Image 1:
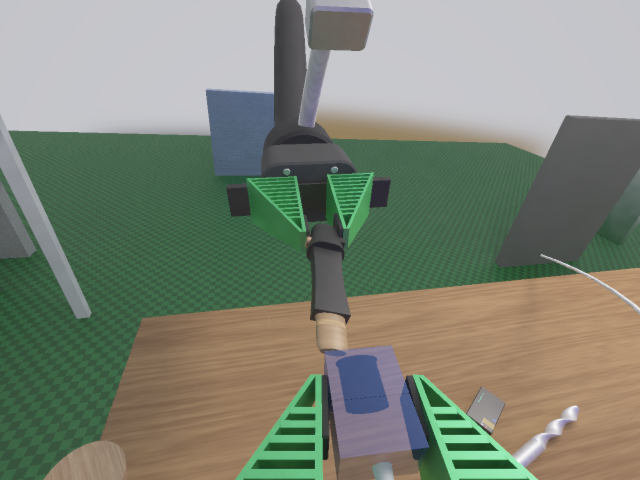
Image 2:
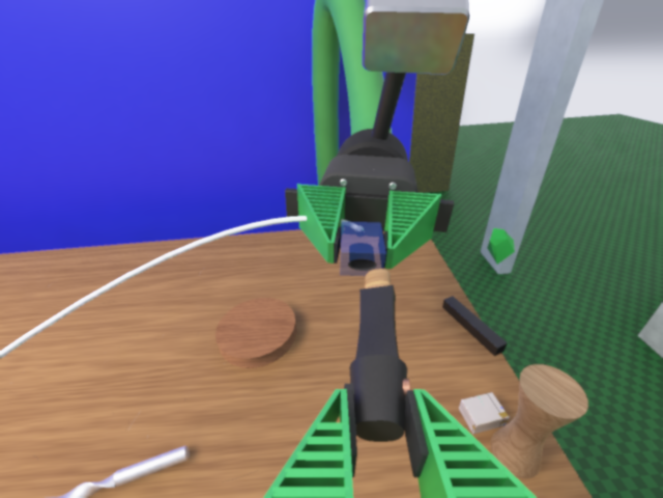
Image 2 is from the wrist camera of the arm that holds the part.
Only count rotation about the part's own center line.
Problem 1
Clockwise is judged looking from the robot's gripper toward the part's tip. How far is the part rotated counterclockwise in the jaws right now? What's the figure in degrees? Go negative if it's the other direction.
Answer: 15.9
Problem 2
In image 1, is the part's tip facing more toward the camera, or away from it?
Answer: Toward
